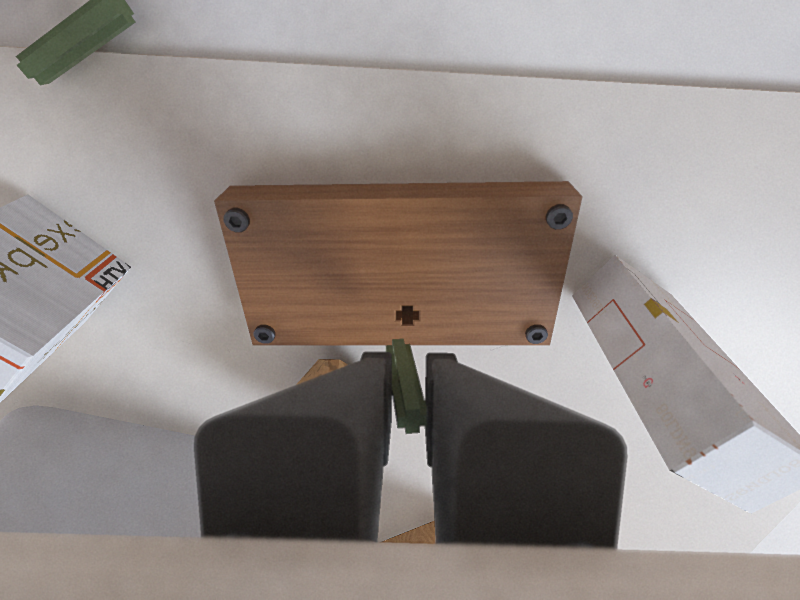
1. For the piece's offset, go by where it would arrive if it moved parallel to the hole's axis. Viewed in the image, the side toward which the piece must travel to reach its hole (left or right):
Right
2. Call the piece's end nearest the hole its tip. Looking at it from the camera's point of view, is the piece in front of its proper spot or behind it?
behind
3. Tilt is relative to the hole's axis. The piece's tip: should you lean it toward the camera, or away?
toward
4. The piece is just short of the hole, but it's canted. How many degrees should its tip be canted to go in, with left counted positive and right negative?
-8°
